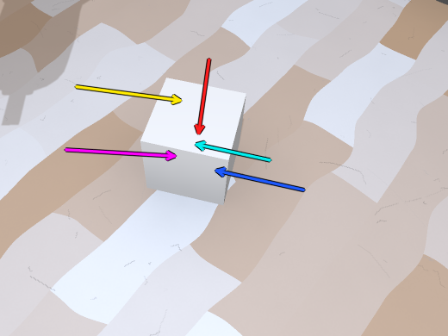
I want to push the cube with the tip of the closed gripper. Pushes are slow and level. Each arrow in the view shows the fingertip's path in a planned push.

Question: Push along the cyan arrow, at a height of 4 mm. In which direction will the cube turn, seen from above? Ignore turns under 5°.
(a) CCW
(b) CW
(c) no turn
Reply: a
